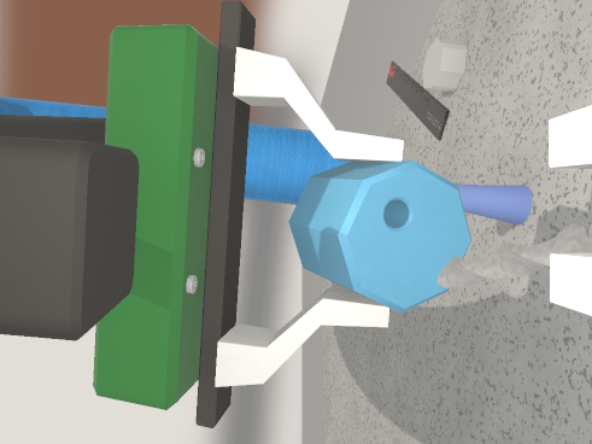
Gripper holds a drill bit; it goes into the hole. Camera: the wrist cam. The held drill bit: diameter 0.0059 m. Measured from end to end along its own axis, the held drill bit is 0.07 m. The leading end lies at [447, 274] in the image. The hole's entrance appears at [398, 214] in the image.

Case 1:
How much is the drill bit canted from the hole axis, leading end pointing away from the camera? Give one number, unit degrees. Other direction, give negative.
13
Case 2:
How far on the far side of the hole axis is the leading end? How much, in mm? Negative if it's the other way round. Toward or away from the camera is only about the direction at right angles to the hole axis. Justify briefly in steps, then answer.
Leading end at [447, 274], hole at [398, 214]
Gap along the axis ≈ 28.0 mm
Pushed straight in, it lands at [370, 251]
Its miss has a component of 19.1 px towards the camera
Scale that way ≈ 3.57 px/mm
Offset = 19.1 / 3.57 = 5.4 mm
Answer: -5.4
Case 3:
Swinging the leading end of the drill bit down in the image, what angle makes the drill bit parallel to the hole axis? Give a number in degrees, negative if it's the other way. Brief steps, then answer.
Leading end at [447, 274]
30 mm back along its center line: [558, 249]
If it were straight, that would be at [591, 317]
The difference has a component of 59.0 px up in the image
At about 7.14 px/mm, that's 59.0 / 7.14 = 8.3 mm
Its tail end leans asin(8.3 / 30) = 16° that way, so its leading end points down in the image
Answer: -16
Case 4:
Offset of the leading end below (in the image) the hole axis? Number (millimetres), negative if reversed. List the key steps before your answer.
Leading end at [447, 274], hole at [398, 214]
Gap along the axis ≈ 28.0 mm
Pushed straight in, it lands at [370, 251]
Its miss has a component of 42.3 px down in the image
Scale that way ≈ 4.07 px/mm
Offset = 42.3 / 4.07 = 10.4 mm
Answer: 10.4
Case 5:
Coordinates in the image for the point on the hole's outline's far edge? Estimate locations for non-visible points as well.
[410, 217]
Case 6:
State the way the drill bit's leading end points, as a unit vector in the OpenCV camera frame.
[-0.11, 0.24, 0.97]
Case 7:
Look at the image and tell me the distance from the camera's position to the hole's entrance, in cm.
13.9 cm
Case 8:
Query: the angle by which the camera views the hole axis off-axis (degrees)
34
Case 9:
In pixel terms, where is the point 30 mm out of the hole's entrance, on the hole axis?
[489, 228]
